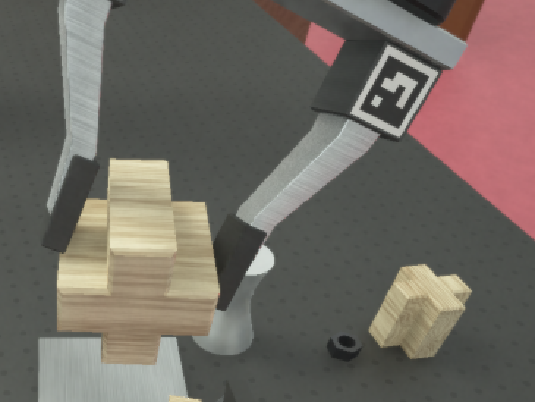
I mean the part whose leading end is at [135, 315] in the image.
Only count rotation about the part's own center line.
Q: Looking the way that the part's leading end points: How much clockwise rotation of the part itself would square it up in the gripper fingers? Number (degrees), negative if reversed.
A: -22

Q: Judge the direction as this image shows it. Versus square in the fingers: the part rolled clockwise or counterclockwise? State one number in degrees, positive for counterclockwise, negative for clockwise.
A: 22

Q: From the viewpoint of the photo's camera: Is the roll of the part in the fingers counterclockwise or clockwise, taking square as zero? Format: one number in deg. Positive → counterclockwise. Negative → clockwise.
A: 22
